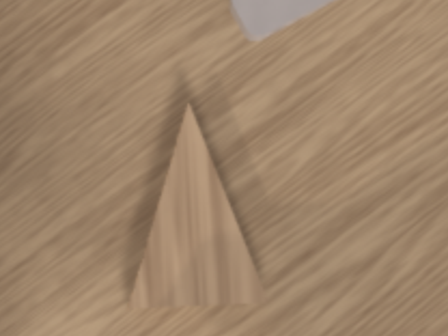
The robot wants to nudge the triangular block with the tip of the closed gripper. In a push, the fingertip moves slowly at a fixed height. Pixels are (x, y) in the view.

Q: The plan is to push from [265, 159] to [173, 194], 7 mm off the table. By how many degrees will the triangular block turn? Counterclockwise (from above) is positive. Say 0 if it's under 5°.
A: 32
